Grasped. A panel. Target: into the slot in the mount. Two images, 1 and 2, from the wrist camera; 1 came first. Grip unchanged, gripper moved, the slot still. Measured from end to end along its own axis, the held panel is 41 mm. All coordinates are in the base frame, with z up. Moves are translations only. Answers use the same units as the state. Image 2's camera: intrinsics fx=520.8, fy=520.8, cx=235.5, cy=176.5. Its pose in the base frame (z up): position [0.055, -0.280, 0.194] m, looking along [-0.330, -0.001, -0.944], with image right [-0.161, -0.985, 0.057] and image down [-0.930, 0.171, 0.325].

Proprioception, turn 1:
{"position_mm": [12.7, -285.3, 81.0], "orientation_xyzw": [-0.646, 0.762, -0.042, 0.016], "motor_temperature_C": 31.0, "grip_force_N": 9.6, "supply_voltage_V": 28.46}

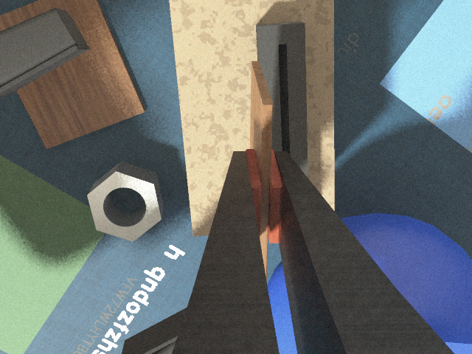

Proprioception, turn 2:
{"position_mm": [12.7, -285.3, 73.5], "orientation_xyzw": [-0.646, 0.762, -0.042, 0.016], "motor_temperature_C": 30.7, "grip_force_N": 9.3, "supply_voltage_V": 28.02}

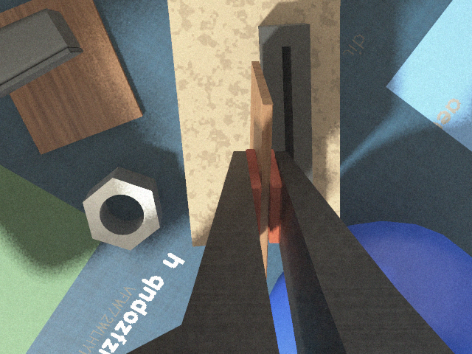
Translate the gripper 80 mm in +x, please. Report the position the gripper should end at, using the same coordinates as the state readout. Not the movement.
[92.7, -285.3, 73.5]
